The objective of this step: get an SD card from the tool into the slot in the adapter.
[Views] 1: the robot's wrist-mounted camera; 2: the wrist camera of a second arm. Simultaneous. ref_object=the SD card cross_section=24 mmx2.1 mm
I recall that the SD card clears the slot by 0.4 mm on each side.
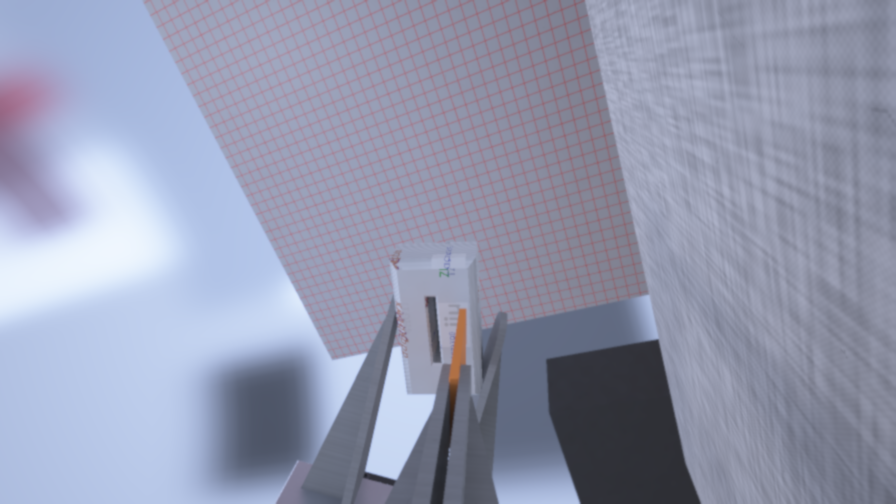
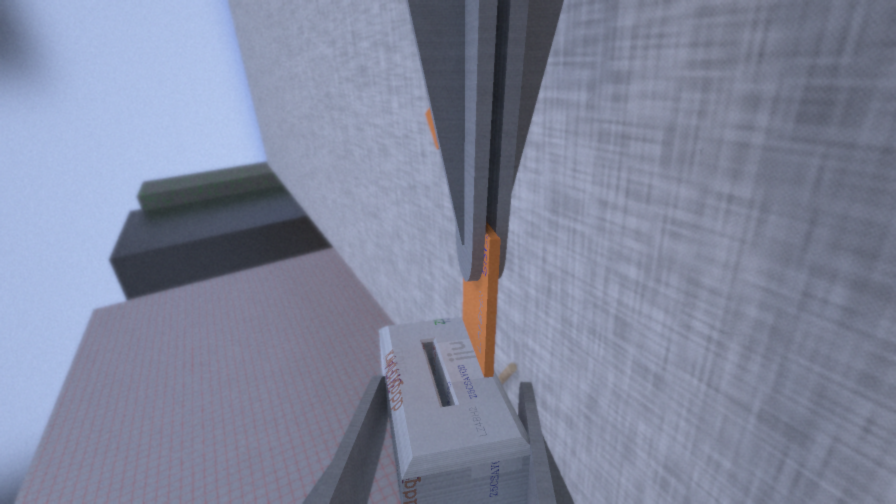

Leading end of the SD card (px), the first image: [462, 342]
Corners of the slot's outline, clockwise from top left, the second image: [422, 340], [433, 339], [455, 402], [442, 404]
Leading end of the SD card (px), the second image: [476, 345]
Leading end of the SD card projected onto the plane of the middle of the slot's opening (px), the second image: [475, 364]
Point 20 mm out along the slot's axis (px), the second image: [436, 295]
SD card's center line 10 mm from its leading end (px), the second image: [477, 309]

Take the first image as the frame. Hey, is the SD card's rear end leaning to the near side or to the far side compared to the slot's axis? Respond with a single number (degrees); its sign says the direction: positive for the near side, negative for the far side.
0.0
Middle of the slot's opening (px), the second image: [437, 368]
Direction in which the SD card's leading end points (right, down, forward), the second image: [0.00, 0.92, 0.39]

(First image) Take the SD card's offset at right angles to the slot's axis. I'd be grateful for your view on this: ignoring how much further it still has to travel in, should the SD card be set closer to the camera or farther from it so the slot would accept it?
farther

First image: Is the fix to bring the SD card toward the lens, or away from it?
Away from the lens, 1.6 mm.
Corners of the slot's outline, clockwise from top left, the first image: [426, 297], [435, 297], [441, 364], [433, 364]
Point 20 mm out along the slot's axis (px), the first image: [425, 371]

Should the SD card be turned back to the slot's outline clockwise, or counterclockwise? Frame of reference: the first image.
counterclockwise

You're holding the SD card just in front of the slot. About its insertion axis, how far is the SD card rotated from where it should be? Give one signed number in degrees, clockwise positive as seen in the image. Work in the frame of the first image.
+3.6°
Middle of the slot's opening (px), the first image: [434, 331]

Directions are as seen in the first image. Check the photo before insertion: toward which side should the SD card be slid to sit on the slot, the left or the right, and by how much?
The left, 9.4 mm
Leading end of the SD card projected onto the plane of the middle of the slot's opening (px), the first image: [463, 332]

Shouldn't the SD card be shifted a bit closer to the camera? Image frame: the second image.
Yes

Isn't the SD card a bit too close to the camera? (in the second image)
No

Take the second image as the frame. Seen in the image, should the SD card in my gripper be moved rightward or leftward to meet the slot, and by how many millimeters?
Leftward, 9.3 mm

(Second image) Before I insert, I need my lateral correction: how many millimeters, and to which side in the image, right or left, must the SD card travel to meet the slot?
9.3 mm, left
